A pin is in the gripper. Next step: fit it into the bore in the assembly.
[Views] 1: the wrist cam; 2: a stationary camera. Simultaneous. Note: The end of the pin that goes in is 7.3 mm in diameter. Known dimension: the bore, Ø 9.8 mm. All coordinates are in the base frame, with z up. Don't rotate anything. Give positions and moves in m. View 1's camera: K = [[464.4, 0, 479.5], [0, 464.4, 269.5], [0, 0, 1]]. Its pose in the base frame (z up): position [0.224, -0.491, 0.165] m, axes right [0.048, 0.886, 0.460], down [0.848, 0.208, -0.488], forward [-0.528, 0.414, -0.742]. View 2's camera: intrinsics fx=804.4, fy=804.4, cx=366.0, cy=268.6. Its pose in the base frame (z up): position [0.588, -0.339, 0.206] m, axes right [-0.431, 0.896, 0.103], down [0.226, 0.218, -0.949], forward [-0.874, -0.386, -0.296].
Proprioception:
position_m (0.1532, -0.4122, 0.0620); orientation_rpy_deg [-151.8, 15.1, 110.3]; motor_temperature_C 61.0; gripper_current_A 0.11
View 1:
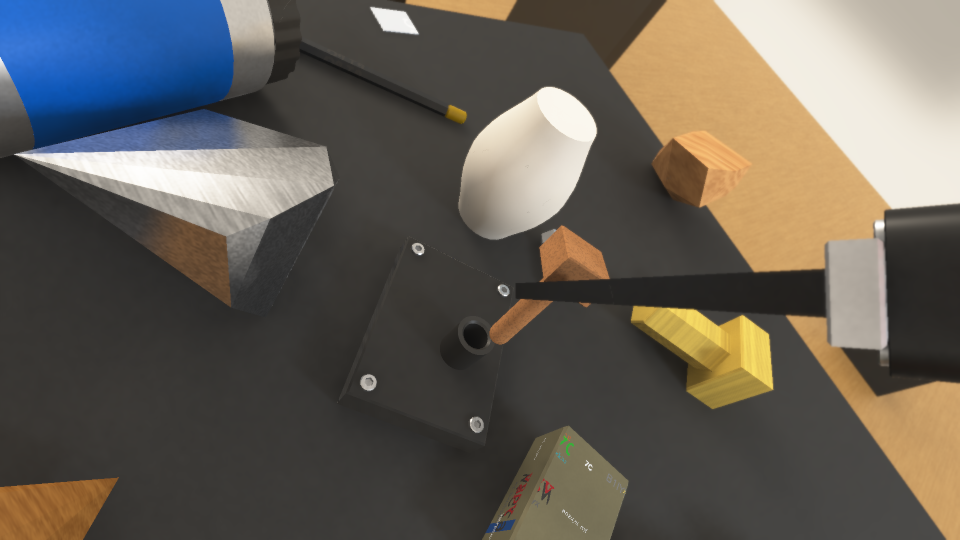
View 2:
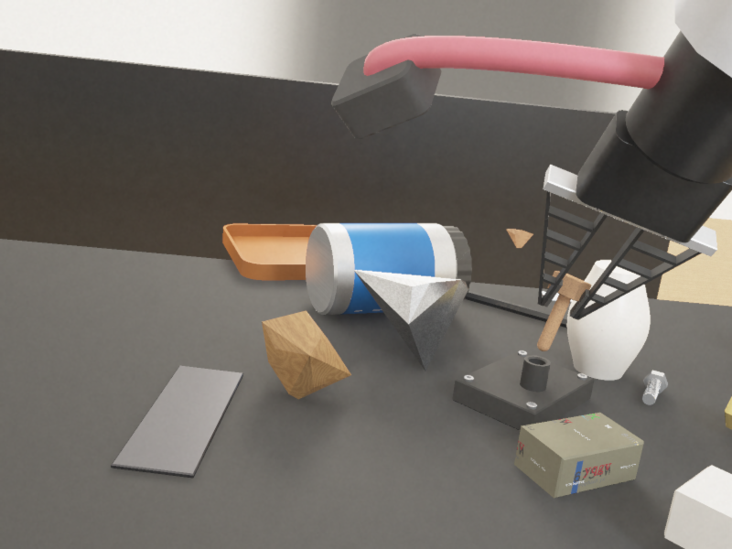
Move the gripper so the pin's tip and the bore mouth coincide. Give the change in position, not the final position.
(-0.0048, -0.0019, -0.0084)
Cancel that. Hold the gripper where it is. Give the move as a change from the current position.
(0.0000, 0.0000, 0.0000)
